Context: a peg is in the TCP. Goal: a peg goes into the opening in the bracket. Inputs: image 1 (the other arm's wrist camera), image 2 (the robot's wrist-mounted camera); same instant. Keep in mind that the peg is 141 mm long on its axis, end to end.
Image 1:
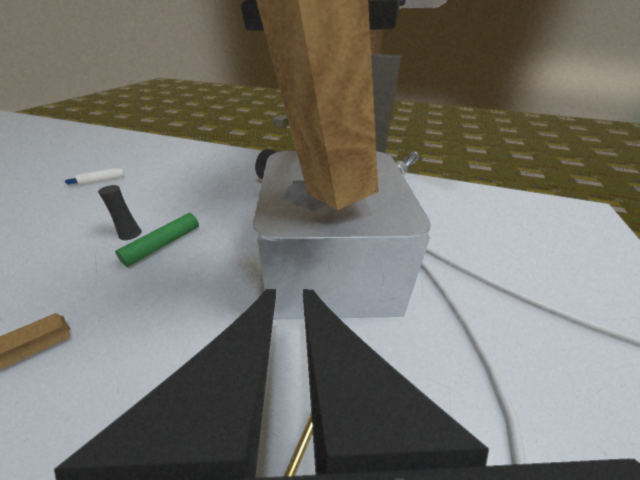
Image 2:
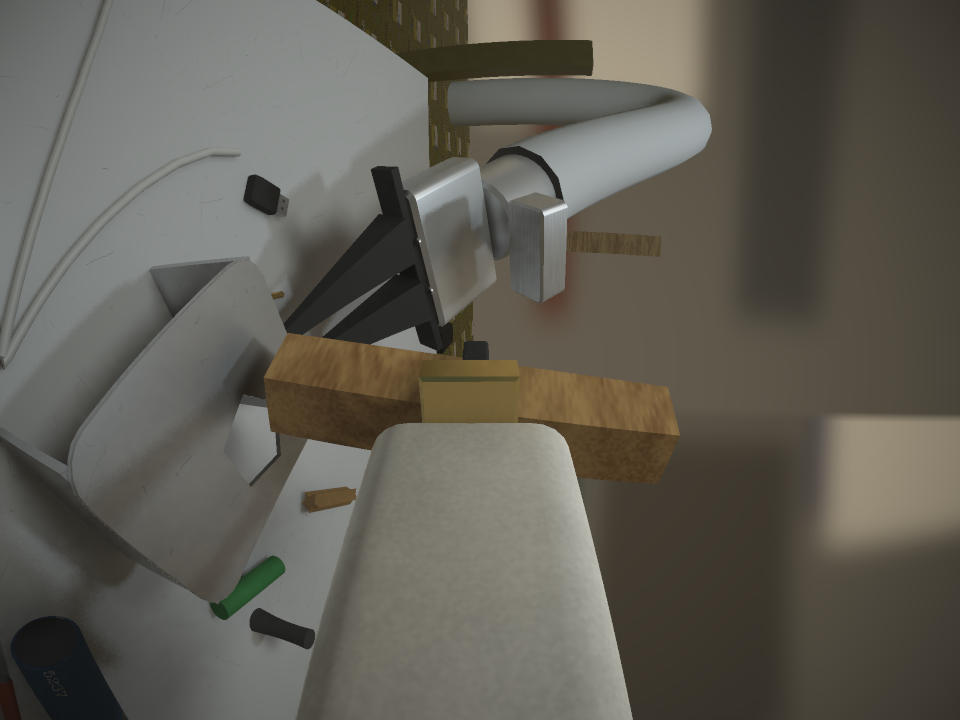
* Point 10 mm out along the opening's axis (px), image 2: (275, 442)
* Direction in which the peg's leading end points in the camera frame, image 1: [0.19, 0.69, 0.70]
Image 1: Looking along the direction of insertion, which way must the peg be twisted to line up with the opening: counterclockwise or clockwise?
counterclockwise
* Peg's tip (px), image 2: (284, 383)
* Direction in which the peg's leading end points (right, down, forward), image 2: [-0.99, -0.14, -0.03]
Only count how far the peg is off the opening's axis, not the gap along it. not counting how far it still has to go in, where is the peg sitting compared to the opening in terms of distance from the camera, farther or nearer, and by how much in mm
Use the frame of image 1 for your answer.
nearer, 14.4 mm
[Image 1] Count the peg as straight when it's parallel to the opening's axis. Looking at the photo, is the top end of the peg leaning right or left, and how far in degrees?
Left, 12°
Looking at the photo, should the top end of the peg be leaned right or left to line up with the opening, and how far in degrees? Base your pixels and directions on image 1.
Right, 12°
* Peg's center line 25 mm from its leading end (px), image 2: (347, 394)
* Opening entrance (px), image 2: (256, 438)
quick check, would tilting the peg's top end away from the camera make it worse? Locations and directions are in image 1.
no
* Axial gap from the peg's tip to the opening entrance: 12.9 mm
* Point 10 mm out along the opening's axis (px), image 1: (312, 177)
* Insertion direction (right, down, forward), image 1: [-0.02, 0.78, 0.62]
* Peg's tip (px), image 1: (343, 185)
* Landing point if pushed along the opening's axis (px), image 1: (341, 207)
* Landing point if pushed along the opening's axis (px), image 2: (258, 380)
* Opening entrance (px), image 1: (311, 192)
